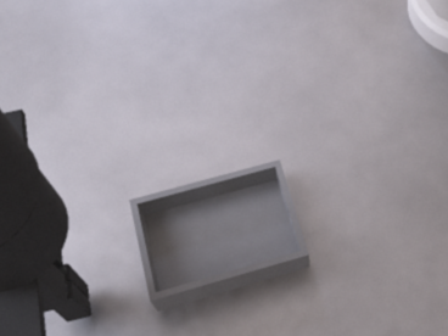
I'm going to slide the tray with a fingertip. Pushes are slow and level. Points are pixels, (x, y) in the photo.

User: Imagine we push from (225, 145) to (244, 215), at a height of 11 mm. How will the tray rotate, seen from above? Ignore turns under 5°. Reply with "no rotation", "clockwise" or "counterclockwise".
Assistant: clockwise
